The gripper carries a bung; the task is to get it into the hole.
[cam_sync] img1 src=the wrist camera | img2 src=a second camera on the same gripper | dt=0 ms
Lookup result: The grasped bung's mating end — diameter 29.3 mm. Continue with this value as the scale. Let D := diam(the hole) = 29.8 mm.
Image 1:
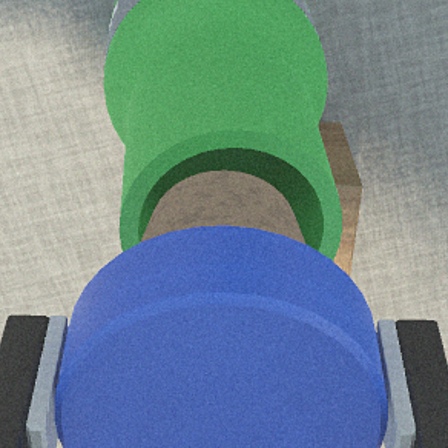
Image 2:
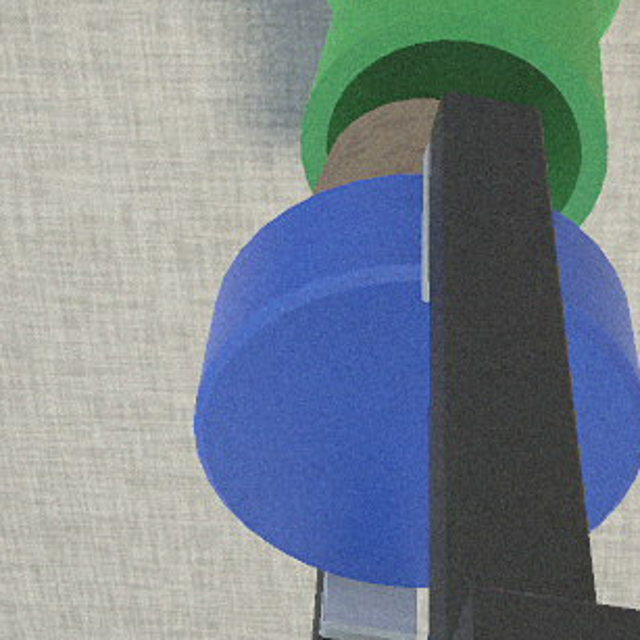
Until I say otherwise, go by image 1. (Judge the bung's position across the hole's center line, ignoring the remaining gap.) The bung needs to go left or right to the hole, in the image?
Right

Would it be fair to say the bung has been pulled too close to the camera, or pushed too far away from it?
pulled

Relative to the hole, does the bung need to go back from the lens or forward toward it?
Back from the lens, 3 mm.

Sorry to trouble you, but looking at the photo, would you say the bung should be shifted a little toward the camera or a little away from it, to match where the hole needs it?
away

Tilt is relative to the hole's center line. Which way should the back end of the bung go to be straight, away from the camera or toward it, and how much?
Toward the camera, 4 degrees.

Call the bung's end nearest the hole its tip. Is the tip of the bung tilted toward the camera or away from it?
toward

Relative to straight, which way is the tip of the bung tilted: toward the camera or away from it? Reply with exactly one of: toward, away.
toward

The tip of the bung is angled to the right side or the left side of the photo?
It is angled to the right side.

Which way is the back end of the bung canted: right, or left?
It's canted left.

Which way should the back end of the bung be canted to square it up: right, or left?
It should be canted right.
